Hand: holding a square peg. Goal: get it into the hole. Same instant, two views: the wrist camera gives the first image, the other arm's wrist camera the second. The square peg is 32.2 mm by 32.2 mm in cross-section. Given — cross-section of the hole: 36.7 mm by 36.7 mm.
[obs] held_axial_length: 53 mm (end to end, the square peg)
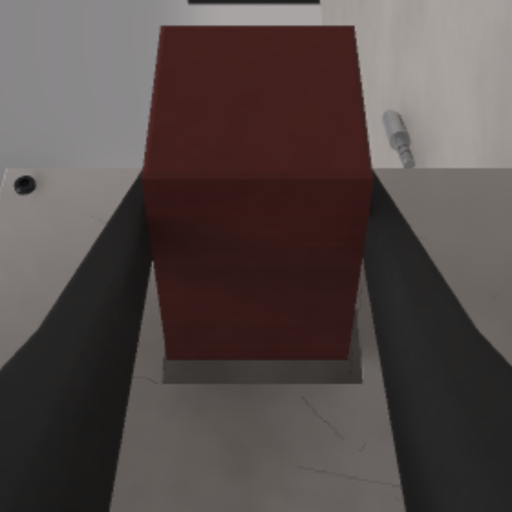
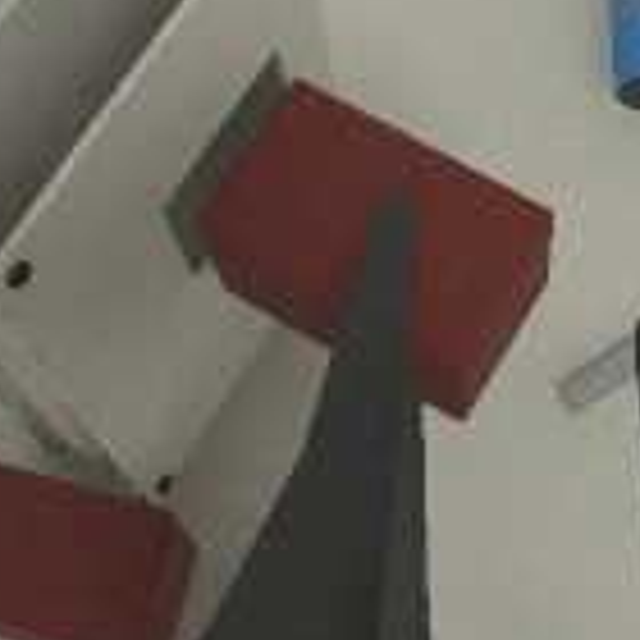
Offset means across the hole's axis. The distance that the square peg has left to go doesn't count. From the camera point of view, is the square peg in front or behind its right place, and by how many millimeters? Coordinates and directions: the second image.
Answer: In front, 1.2 mm
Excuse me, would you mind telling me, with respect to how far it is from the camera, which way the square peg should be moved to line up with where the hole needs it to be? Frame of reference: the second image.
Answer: Farther from the camera
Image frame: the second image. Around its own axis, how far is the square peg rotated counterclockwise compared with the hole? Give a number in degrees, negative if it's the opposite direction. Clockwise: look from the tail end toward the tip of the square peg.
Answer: 0
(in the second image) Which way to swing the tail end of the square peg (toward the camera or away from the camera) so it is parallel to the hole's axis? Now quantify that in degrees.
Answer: 0°
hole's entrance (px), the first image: [262, 293]
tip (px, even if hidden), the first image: [257, 283]
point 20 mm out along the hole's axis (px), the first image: [262, 234]
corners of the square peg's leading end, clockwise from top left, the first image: [183, 217], [331, 217], [342, 358], [172, 358]
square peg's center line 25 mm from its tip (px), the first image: [257, 203]
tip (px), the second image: [256, 185]
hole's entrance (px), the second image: [235, 169]
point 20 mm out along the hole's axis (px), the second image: [327, 220]
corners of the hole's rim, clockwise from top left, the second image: [278, 45], [299, 135], [196, 286], [162, 209]
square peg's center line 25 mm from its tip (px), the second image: [373, 249]
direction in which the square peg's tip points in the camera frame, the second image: [-0.87, -0.44, 0.22]
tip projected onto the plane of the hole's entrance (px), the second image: [232, 171]
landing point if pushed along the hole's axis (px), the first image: [257, 298]
